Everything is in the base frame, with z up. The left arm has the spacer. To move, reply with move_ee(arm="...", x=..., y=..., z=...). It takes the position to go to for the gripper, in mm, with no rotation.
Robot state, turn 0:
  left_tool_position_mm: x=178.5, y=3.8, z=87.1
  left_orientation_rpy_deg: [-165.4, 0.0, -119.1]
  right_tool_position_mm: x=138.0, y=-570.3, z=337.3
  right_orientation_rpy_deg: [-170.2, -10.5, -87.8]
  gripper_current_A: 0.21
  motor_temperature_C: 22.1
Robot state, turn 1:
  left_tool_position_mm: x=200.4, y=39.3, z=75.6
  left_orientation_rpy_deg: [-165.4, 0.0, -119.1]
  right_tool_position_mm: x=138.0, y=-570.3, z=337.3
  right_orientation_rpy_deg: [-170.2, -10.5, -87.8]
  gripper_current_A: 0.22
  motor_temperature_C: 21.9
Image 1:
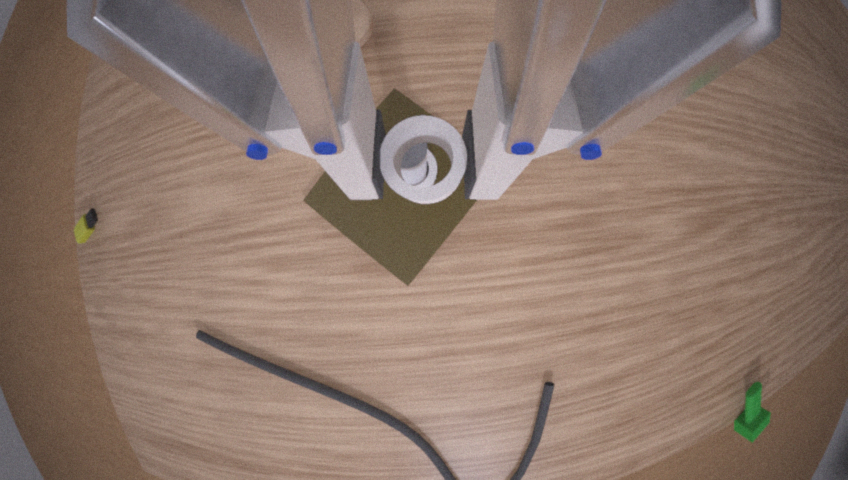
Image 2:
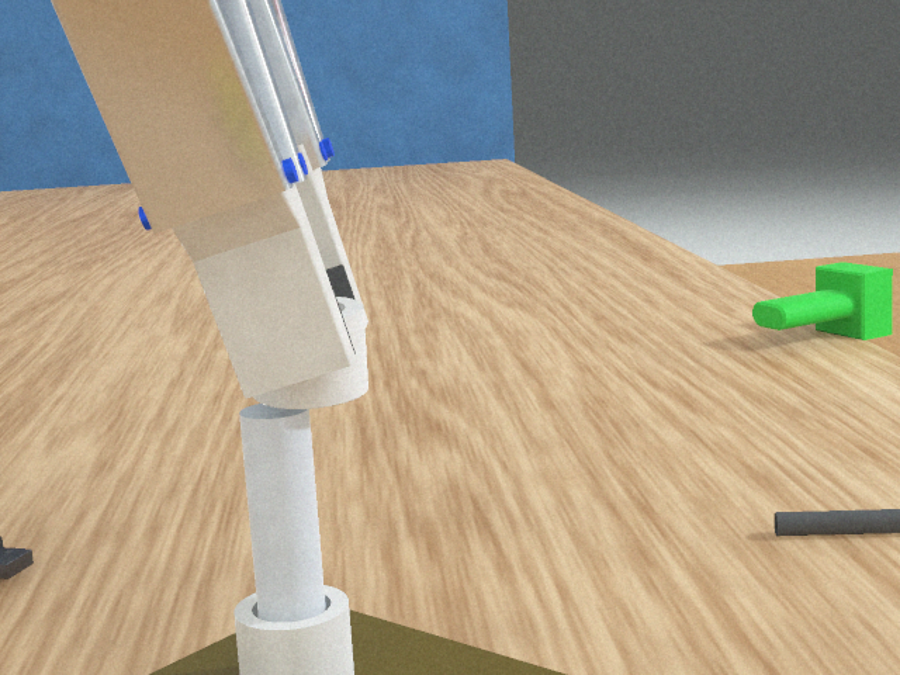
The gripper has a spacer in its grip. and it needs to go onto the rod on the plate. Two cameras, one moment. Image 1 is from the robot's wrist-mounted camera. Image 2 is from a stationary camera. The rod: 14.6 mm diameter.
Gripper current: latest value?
0.22 A
